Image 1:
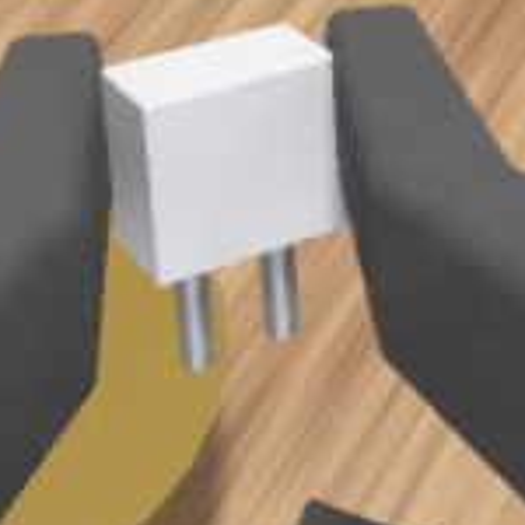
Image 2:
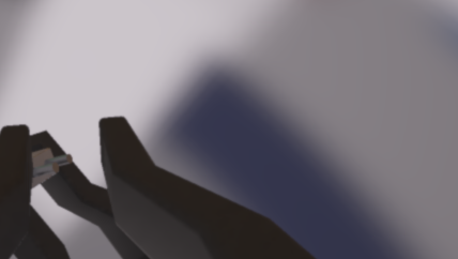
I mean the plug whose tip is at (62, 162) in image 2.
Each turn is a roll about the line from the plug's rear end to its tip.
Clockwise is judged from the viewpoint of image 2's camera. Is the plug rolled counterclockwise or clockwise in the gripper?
Clockwise
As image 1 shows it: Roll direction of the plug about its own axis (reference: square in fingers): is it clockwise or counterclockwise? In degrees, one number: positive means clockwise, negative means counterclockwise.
-24
